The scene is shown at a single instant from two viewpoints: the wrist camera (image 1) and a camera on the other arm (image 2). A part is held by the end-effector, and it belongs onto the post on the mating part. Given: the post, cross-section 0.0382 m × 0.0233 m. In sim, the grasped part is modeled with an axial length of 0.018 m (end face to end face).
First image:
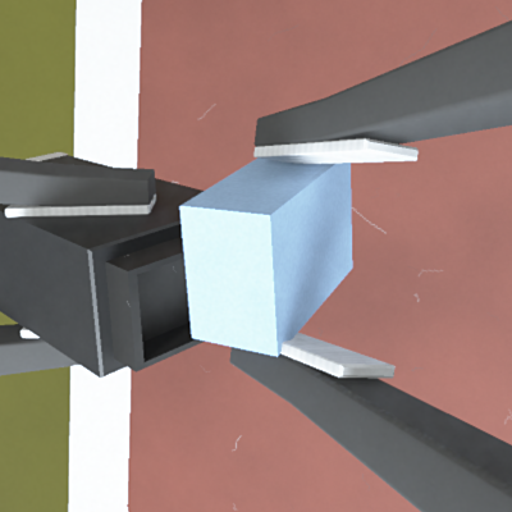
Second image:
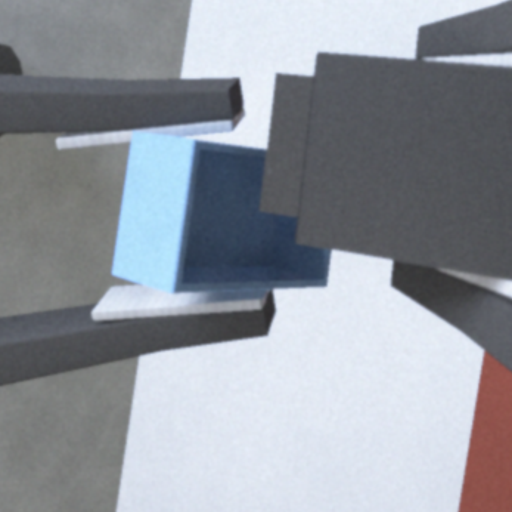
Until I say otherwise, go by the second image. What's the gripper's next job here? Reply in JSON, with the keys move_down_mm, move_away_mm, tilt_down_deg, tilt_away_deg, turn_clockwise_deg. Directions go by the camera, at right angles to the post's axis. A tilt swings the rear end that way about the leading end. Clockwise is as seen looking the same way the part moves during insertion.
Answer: {"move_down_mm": -15.5, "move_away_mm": -4.4, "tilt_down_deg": 1, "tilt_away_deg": -19, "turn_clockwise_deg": 2}
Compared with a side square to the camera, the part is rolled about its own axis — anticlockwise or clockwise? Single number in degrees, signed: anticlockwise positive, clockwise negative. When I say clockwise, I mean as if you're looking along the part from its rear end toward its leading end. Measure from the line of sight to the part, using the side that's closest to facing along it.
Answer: -6
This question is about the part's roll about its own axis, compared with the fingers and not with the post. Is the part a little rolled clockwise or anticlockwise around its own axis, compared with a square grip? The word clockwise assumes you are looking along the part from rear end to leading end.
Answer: Anticlockwise
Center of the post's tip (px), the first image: (200, 295)
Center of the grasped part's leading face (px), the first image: (235, 235)
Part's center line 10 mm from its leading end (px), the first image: (278, 240)
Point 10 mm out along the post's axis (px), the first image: (230, 309)
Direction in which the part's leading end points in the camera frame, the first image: [-0.84, -0.08, 0.53]
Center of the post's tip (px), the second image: (311, 144)
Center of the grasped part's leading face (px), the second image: (267, 219)
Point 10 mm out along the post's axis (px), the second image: (263, 138)
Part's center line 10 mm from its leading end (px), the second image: (232, 212)
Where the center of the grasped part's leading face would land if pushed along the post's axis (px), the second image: (308, 226)
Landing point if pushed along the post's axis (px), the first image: (207, 226)
